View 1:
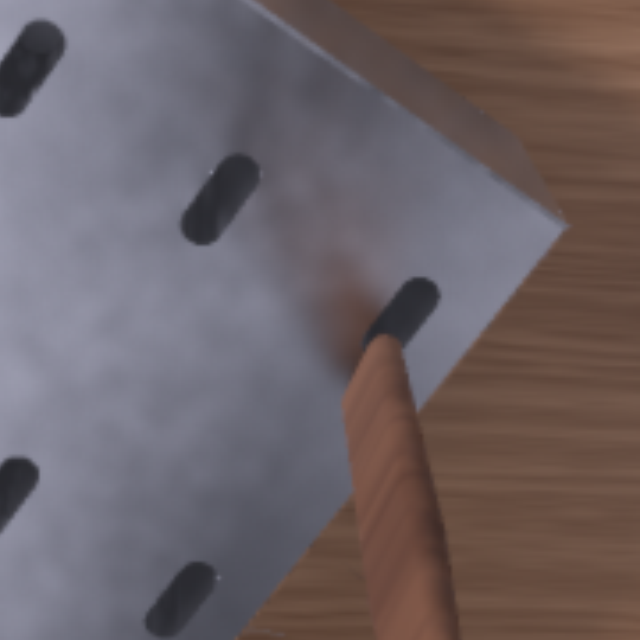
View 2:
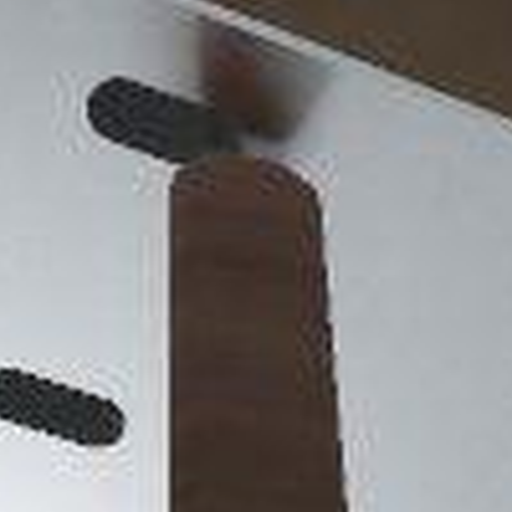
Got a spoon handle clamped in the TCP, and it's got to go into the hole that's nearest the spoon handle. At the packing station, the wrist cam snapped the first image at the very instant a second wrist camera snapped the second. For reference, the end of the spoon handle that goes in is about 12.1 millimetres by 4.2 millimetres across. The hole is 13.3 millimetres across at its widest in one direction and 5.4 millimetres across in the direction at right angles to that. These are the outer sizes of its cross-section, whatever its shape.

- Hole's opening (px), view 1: (400, 320)
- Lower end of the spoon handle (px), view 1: (369, 364)
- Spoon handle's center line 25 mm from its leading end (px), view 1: (384, 448)
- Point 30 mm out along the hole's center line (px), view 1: (425, 419)
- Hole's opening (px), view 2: (166, 127)
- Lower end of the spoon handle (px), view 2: (244, 170)
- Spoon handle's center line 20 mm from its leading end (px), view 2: (250, 306)
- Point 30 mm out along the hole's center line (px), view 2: (171, 333)
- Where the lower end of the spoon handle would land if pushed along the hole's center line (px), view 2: (243, 159)
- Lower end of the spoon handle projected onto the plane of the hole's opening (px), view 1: (368, 359)

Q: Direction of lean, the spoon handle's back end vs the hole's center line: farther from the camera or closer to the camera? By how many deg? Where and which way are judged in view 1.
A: 1° closer

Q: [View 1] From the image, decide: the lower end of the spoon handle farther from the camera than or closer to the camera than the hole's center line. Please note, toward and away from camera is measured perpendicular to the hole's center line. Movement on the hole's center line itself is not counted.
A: Farther

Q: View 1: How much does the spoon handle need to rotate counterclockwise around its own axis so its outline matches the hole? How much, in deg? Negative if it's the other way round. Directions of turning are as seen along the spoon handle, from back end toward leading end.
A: -11

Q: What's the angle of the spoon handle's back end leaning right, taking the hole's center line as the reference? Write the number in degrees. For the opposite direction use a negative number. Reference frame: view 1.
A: 0

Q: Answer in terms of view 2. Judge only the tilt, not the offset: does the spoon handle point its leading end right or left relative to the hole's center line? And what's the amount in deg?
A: 1° right
